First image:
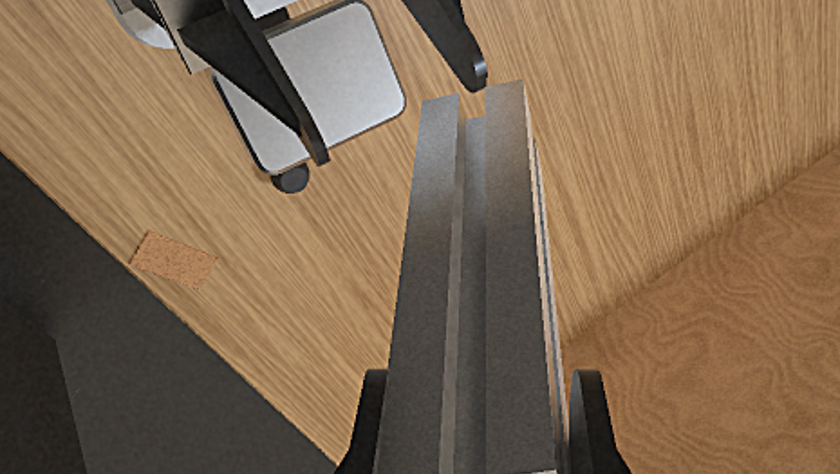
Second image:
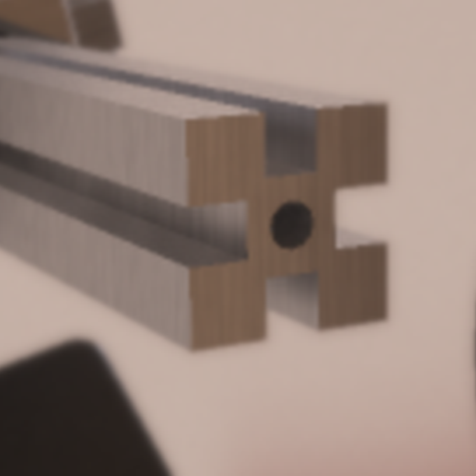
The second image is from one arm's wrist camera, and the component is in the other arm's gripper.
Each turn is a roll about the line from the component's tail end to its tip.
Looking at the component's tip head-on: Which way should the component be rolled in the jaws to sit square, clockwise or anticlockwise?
anticlockwise
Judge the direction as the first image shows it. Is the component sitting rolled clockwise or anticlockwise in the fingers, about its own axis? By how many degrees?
13.4 deg anticlockwise
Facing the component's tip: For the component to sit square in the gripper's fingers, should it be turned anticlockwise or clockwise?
anticlockwise
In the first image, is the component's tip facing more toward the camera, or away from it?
away
